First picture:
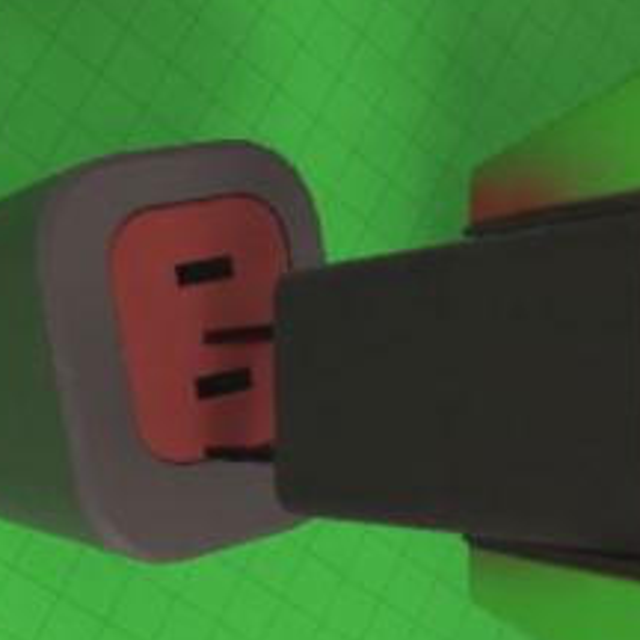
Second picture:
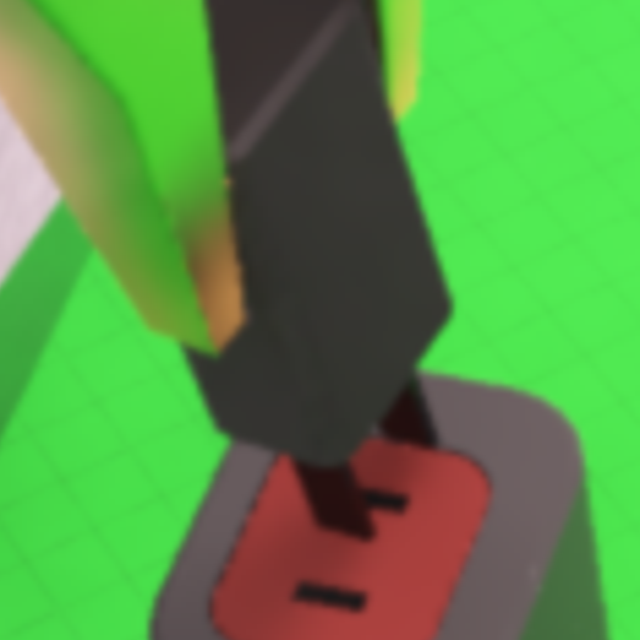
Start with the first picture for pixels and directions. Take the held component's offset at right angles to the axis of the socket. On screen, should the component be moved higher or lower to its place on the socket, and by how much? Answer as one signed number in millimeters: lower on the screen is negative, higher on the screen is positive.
+7.6 mm

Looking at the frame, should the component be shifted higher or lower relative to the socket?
Higher

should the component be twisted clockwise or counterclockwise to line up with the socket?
counterclockwise

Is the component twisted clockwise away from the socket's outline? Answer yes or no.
Yes

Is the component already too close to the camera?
No

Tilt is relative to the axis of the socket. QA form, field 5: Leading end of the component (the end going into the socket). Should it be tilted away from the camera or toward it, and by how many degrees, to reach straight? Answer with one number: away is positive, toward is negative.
6°

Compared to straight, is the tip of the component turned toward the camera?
Yes
